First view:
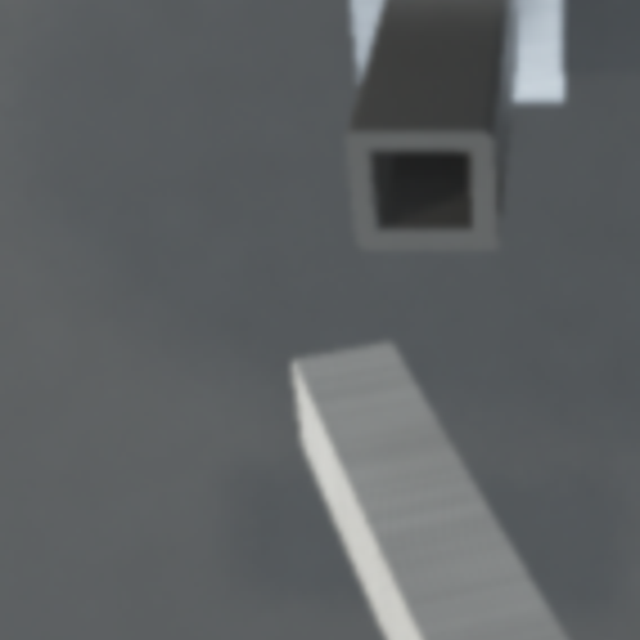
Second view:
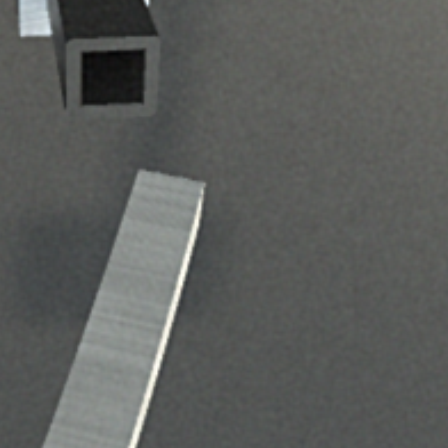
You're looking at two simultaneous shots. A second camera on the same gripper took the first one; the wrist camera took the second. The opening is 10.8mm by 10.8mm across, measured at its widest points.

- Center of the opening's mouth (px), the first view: (422, 192)
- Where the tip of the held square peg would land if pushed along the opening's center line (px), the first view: (387, 194)
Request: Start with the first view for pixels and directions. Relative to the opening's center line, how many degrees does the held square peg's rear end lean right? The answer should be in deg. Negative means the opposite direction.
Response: 18
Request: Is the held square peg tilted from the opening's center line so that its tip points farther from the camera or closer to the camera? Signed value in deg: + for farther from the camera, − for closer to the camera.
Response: 17
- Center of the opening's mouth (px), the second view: (112, 78)
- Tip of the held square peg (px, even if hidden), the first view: (346, 391)
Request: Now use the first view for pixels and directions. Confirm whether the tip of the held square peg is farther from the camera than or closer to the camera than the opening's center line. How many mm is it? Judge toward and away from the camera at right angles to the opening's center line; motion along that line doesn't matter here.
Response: Farther, 1.1 mm
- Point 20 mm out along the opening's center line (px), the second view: (129, 144)
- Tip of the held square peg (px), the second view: (170, 195)
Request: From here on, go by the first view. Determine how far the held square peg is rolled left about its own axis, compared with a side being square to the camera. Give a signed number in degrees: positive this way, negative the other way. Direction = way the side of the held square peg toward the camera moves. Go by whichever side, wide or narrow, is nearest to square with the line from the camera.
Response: -17
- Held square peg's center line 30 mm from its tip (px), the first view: (430, 558)
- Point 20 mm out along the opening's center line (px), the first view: (402, 303)
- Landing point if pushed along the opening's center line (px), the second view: (135, 76)
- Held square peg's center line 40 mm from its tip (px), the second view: (95, 436)
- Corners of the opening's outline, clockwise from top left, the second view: (81, 52), (144, 50), (141, 103), (81, 106)
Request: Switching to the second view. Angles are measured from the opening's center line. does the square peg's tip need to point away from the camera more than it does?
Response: yes
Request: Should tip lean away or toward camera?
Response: away
